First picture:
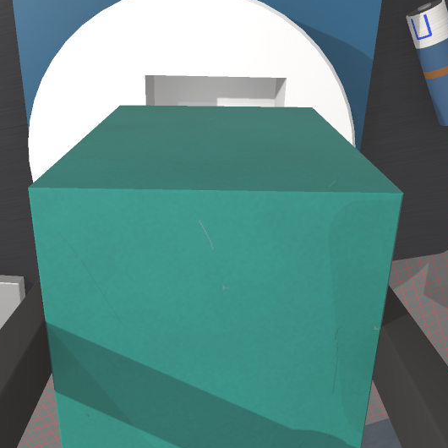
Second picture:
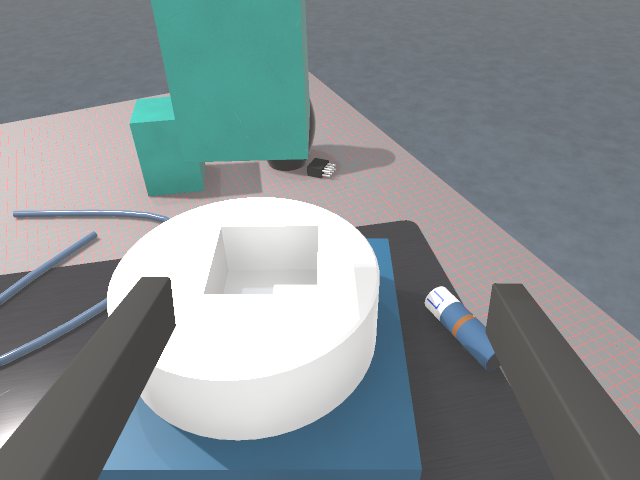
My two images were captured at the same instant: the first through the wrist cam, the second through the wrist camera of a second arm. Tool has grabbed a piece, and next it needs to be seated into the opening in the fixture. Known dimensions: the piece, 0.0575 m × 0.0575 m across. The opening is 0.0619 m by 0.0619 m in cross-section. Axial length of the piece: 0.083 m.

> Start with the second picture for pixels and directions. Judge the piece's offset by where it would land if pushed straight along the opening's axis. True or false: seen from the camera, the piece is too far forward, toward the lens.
False
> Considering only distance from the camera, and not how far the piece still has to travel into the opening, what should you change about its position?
Move it closer to the camera
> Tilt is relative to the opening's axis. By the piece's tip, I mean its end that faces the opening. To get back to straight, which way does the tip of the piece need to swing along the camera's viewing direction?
Away from the camera
